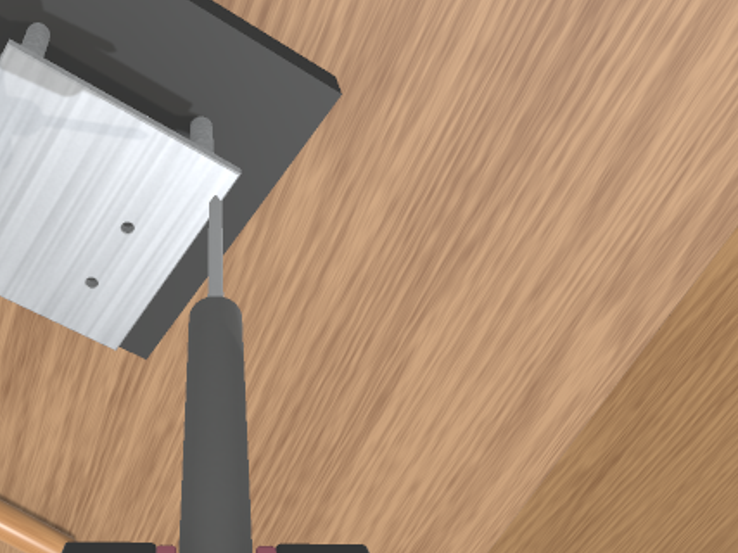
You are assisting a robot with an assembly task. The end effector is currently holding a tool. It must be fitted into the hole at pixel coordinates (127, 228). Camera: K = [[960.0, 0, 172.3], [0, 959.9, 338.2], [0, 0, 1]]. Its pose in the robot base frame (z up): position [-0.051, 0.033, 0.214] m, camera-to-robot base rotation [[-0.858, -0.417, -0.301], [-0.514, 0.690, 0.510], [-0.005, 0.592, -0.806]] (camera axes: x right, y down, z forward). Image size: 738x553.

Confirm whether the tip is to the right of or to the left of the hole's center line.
Right

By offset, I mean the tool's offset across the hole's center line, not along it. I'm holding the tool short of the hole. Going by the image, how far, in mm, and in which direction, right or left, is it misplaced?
17 mm, right

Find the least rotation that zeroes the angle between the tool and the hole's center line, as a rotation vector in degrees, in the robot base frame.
[-2, -3, 0]

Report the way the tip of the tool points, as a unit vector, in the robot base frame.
[-0.06, 0.03, -1.00]

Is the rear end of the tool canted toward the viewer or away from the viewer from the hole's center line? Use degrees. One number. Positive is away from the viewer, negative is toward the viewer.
-3

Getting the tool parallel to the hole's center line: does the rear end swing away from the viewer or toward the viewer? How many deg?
Away, 3 deg

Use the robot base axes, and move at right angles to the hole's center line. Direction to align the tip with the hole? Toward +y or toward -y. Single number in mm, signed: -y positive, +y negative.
-26

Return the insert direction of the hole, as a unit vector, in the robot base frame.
[0.00, 0.00, -1.00]

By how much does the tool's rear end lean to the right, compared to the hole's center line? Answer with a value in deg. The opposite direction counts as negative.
-2

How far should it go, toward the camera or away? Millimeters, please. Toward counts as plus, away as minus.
-20 mm

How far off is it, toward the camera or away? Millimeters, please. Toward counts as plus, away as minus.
+20 mm

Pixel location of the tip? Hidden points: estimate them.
[215, 195]

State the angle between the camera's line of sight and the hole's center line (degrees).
30 deg

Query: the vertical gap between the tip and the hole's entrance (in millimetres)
23 mm

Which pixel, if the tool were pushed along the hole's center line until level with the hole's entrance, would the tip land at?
[211, 139]
